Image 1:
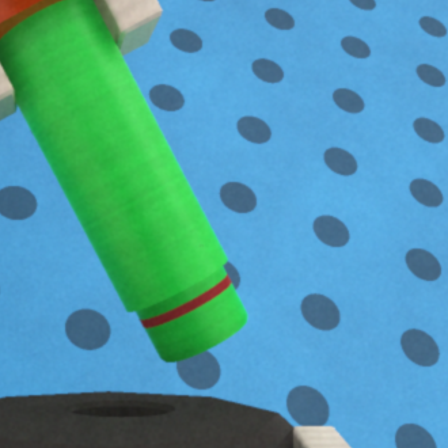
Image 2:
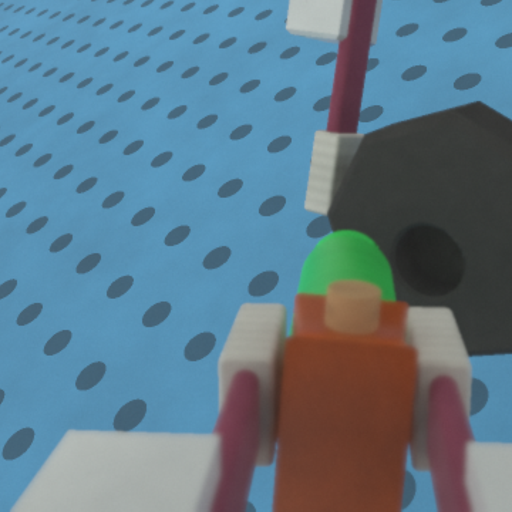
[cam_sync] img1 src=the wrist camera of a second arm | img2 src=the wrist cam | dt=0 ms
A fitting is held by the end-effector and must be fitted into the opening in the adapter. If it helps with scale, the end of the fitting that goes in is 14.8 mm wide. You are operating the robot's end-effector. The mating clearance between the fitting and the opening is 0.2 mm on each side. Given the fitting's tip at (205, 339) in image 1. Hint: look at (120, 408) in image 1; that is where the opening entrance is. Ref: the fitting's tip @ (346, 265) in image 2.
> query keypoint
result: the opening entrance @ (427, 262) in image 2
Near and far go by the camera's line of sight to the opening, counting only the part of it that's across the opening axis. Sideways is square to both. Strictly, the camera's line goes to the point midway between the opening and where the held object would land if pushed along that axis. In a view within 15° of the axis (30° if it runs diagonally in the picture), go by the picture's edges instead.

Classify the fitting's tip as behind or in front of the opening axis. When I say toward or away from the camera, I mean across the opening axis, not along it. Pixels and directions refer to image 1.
behind
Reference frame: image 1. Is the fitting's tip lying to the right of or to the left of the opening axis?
right
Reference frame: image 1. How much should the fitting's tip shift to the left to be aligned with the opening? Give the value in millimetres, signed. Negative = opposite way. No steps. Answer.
13
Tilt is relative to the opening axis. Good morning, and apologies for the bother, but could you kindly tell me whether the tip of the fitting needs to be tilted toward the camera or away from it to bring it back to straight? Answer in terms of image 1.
Toward
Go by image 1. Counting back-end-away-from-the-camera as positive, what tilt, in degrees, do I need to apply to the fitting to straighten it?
9 degrees
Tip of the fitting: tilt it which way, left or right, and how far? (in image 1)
27° to the left
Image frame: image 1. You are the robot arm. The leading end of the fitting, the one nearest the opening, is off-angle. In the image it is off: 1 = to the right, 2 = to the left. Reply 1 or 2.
1
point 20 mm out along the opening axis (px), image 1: (120, 275)
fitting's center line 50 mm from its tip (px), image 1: (46, 37)
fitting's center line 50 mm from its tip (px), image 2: (344, 378)
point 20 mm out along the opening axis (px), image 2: (383, 298)
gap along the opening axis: 10 mm
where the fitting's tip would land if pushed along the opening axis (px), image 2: (370, 249)
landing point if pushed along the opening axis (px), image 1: (205, 407)
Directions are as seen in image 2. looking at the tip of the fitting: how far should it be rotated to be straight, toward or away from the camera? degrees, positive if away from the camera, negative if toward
-25°
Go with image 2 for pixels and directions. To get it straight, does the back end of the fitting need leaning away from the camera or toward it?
Away from the camera
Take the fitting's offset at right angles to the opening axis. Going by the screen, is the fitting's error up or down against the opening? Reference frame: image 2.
The error is up on the screen.
